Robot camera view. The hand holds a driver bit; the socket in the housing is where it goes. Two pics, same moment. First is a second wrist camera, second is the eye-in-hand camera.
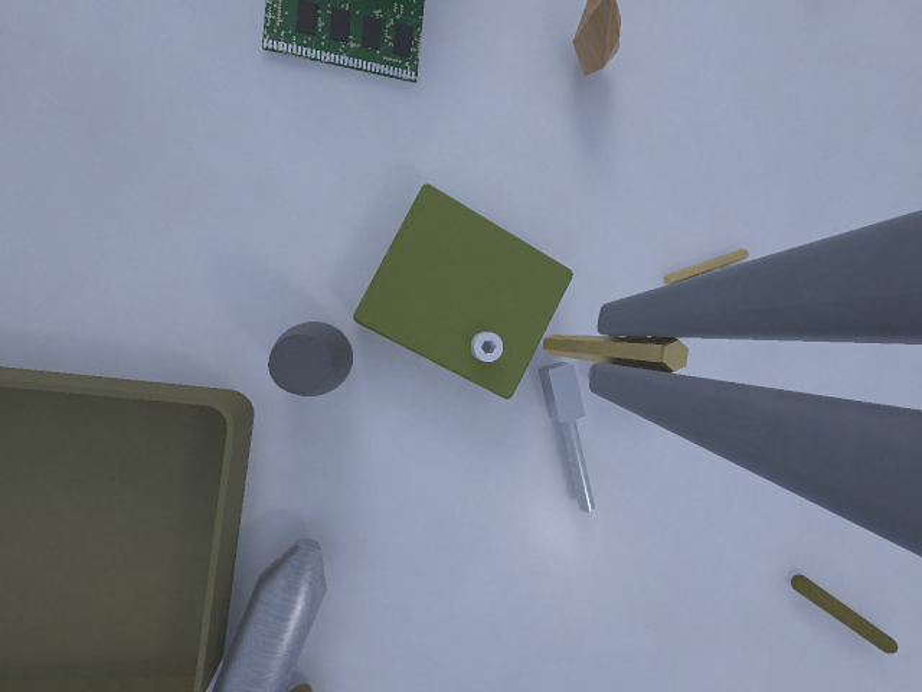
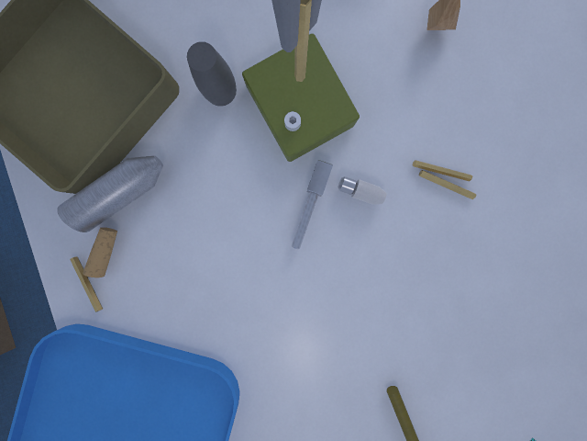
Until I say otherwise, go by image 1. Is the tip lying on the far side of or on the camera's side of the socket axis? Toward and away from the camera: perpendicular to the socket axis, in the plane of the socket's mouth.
Far side
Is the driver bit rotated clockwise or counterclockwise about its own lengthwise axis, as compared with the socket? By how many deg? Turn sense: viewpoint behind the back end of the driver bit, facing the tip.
20 deg counterclockwise
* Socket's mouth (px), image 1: (488, 347)
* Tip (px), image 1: (550, 344)
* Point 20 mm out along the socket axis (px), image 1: (502, 349)
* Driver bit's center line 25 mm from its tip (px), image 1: (594, 348)
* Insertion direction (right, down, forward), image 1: [-0.19, -0.04, 0.98]
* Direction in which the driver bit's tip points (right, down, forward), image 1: [-0.19, -0.04, 0.98]
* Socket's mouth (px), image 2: (292, 119)
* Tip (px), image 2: (299, 77)
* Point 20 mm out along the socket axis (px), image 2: (292, 109)
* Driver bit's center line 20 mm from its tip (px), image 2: (300, 54)
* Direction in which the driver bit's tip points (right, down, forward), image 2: [0.00, 0.00, 1.00]
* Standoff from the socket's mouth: 59 mm
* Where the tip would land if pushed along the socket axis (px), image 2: (298, 118)
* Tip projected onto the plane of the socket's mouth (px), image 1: (495, 340)
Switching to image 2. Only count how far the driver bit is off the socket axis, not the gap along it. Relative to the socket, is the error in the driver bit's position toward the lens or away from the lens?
Away from the lens
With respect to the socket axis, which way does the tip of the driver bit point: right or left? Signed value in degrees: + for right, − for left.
0
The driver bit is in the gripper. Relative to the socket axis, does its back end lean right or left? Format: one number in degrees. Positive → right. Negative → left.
0
